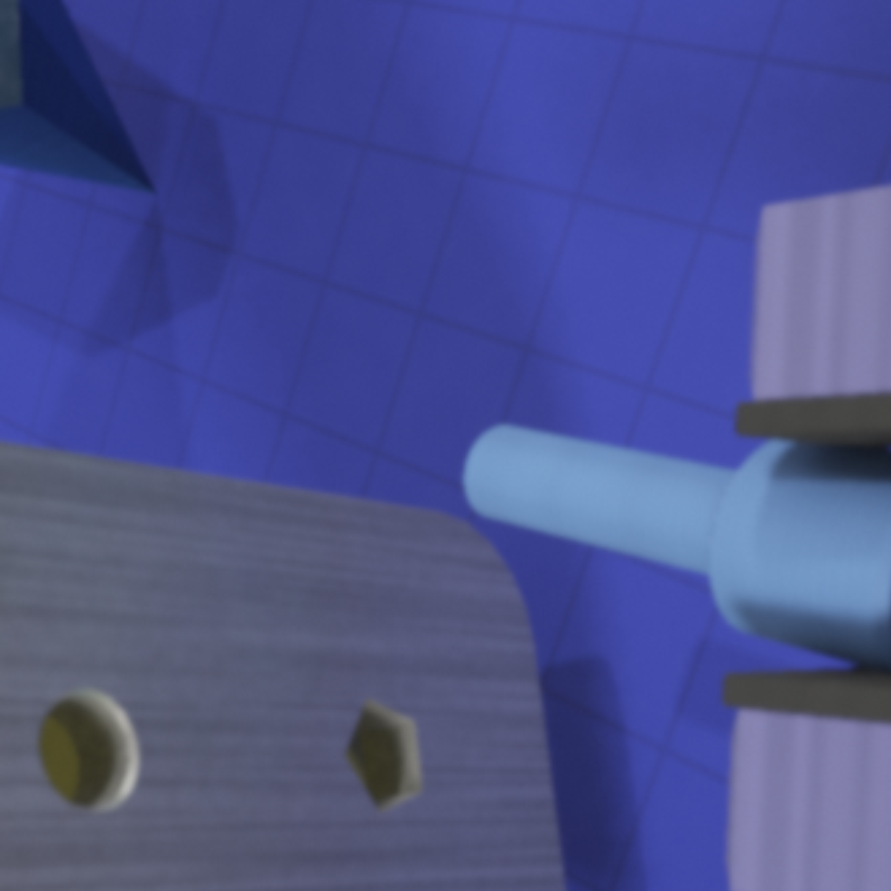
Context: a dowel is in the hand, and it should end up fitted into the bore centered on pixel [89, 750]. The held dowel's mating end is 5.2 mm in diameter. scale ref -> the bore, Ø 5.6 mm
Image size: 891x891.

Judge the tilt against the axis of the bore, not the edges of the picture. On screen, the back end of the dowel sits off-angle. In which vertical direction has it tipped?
Down

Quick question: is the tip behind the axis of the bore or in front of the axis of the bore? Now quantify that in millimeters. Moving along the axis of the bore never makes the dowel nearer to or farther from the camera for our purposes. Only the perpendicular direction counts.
Behind, 26.7 mm

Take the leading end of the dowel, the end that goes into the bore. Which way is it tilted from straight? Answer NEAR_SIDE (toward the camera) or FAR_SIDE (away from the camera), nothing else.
FAR_SIDE

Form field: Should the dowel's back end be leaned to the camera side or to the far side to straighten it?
The back end should be leaned 14.3° to the far side.

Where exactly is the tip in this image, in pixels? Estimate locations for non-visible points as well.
(495, 470)

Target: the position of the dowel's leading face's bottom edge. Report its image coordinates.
(497, 515)

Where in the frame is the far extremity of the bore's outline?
(129, 736)

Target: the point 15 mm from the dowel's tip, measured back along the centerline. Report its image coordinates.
(704, 518)

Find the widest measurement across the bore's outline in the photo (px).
114 px

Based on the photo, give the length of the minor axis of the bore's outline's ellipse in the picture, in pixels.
87 px

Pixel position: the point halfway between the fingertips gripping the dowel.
(795, 556)

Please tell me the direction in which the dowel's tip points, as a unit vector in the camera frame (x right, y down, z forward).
[-0.56, -0.26, 0.78]

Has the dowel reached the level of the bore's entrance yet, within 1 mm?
No

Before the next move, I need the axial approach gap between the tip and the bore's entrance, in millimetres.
8.9 mm

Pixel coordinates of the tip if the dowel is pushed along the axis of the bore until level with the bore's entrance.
(377, 511)
